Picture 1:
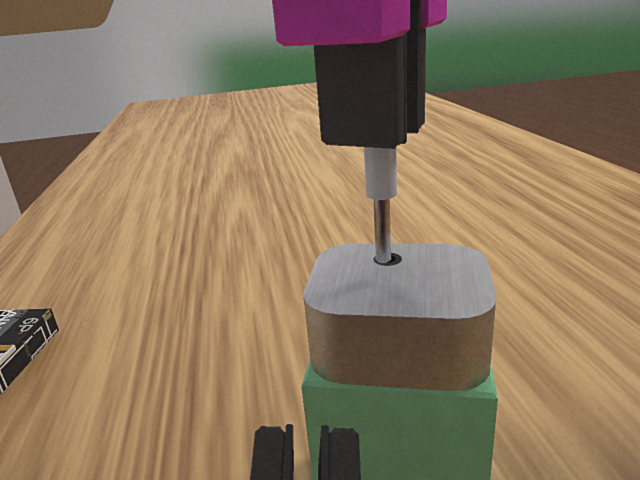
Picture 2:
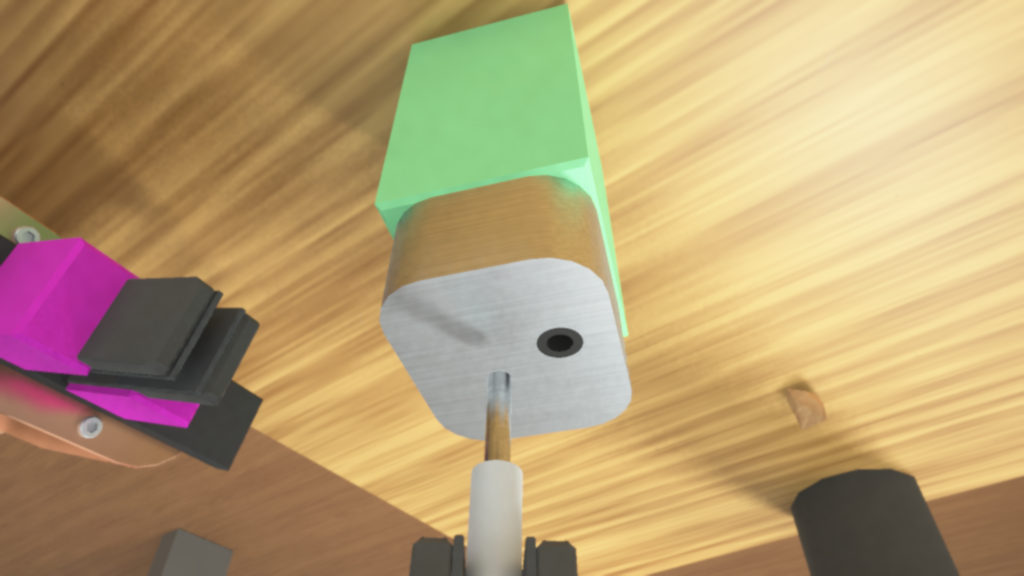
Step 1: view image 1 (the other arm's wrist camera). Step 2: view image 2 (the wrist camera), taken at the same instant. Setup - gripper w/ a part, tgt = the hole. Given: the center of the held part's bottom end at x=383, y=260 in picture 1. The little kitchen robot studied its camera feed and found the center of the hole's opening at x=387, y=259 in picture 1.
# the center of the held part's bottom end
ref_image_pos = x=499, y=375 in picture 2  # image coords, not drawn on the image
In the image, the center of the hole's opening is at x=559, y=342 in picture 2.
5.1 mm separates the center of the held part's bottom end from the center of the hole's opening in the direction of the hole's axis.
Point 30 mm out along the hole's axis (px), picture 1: x=385, y=153
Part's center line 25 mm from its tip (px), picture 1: x=380, y=166
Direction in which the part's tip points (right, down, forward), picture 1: [0.08, 0.90, 0.43]
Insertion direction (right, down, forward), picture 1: [0.08, 0.90, 0.42]
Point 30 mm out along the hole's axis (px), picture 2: x=570, y=509
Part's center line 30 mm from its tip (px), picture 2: x=494, y=553
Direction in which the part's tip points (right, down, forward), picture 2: [0.01, -0.71, 0.70]
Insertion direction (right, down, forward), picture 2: [0.00, -0.71, 0.70]
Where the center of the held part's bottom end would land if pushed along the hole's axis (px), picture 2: x=500, y=351
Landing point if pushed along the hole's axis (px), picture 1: x=383, y=277
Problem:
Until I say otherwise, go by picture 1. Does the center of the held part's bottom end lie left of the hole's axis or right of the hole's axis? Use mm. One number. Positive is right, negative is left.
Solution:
-1.1
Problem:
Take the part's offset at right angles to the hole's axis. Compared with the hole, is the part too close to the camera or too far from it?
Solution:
Too close
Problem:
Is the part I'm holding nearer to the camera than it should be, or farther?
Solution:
It's nearer than it should be.
